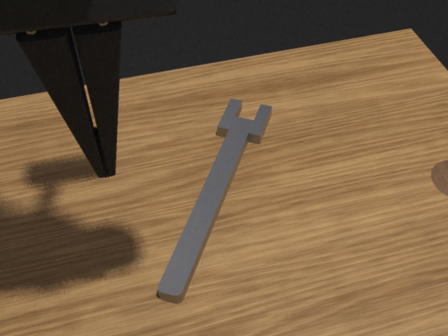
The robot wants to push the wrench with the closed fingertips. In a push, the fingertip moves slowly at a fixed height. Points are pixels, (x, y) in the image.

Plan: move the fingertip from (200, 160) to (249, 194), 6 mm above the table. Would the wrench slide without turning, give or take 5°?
No.
